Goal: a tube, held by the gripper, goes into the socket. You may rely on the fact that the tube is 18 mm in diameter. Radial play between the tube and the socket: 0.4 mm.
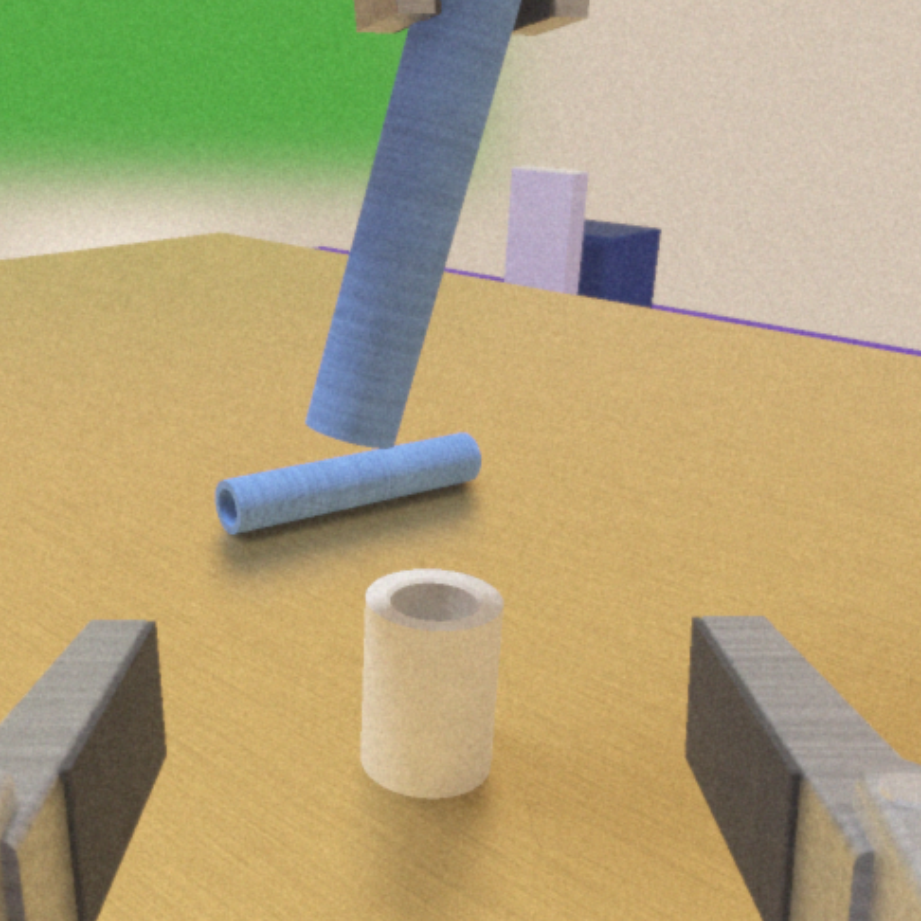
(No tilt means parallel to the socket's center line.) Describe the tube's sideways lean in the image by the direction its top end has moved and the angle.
Right, 13°

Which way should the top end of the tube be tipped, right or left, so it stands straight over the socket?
It should be tipped left.

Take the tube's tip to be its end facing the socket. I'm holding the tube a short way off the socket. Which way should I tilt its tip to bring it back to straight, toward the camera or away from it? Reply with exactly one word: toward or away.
away

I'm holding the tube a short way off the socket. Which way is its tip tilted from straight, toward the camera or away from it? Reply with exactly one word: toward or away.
toward

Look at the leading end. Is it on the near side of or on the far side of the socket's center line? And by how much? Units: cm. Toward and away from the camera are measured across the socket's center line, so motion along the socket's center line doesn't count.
Near side, 0.70 cm

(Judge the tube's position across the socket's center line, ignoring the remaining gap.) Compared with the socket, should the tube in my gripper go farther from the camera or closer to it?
It should go farther from the camera.
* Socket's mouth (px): (434, 598)
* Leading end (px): (349, 433)
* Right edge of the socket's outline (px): (478, 600)
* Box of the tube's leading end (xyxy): [305, 419, 394, 448]
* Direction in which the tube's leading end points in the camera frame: [-0.25, 0.94, 0.25]
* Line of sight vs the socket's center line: 64°
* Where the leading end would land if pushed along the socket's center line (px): (345, 609)
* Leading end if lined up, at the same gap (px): (443, 425)
